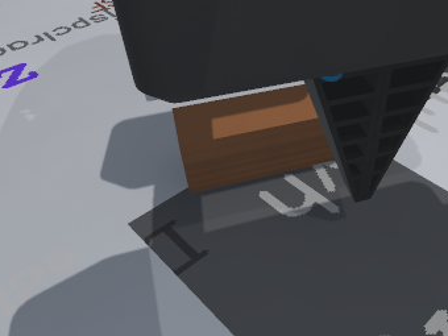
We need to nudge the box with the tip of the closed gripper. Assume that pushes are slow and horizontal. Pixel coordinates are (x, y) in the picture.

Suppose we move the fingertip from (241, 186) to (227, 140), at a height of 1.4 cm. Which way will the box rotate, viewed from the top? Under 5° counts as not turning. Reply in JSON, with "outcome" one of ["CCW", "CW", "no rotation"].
{"outcome": "CW"}
